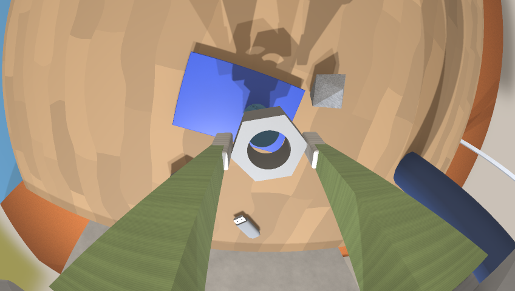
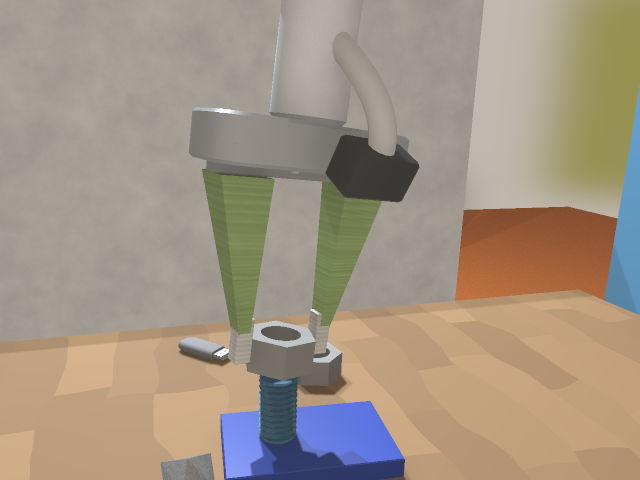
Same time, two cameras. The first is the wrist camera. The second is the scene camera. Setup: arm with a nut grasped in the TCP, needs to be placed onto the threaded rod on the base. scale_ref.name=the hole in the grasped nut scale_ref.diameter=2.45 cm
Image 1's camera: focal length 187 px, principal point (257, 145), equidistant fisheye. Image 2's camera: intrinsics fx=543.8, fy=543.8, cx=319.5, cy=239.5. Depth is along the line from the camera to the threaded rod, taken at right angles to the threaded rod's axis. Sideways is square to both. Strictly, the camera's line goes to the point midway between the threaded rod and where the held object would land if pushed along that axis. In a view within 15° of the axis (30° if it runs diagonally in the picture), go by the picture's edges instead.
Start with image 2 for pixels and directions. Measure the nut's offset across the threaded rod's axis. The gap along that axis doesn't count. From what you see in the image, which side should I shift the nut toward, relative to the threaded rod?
The right
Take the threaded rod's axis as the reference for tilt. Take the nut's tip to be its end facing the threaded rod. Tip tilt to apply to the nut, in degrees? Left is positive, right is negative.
-5.7°
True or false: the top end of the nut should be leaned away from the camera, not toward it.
False
